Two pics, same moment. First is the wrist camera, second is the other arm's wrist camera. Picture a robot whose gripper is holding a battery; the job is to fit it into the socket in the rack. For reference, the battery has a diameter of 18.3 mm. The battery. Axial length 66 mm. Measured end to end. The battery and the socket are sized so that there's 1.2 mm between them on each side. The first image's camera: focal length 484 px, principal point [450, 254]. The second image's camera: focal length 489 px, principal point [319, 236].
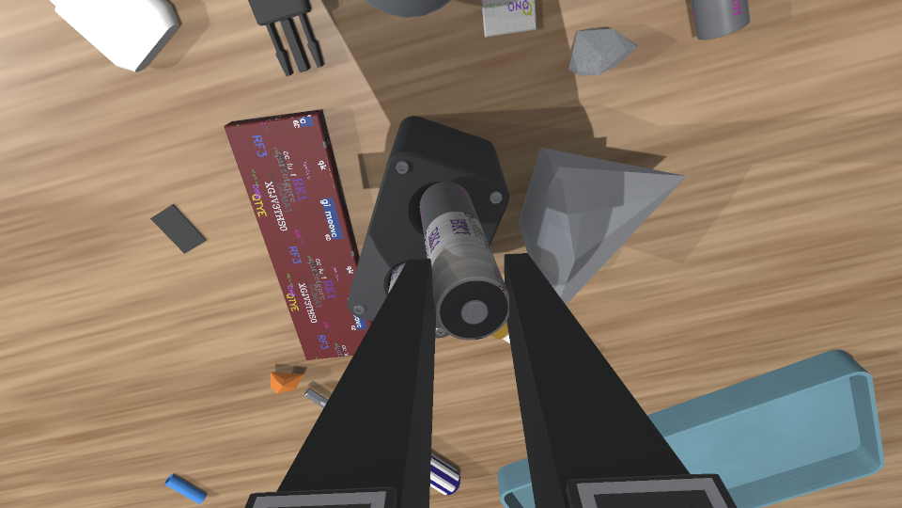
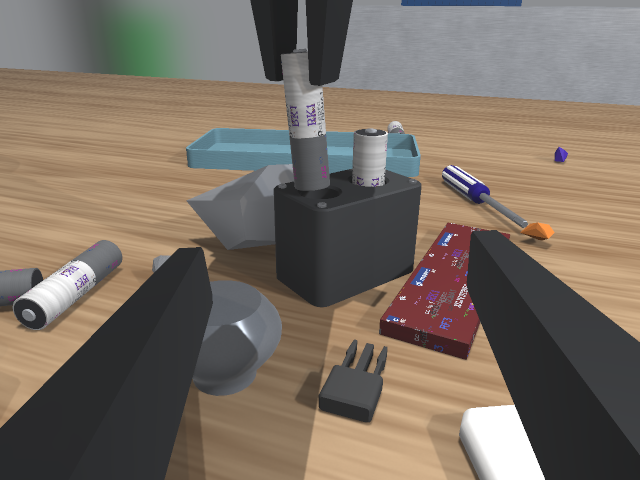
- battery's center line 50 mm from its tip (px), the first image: [465, 278]
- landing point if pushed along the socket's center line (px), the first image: [445, 201]
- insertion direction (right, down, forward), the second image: [-0.01, 0.91, 0.42]
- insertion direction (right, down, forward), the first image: [-0.01, -0.48, 0.88]
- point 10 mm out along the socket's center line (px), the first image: [439, 223]
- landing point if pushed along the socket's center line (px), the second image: [312, 192]
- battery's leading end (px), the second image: [312, 186]
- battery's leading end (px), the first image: [445, 205]
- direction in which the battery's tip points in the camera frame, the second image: [0.08, 0.93, 0.37]
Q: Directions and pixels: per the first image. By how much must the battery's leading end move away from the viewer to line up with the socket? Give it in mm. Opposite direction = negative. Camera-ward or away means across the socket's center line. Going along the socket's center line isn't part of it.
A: 4.0
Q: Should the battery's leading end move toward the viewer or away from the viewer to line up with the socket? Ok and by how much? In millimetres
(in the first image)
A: away, 4.0 mm
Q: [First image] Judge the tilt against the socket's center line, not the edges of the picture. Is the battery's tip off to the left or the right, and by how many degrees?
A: The left, 6.1°
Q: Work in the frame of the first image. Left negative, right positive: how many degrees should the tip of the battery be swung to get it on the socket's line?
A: 6.1°
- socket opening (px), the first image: [440, 211]
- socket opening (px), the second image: [319, 191]
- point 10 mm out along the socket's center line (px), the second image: [320, 173]
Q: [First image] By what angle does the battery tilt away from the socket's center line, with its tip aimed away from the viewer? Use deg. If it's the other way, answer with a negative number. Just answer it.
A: 0.6
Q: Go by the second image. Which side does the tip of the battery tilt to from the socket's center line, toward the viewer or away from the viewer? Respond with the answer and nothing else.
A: toward
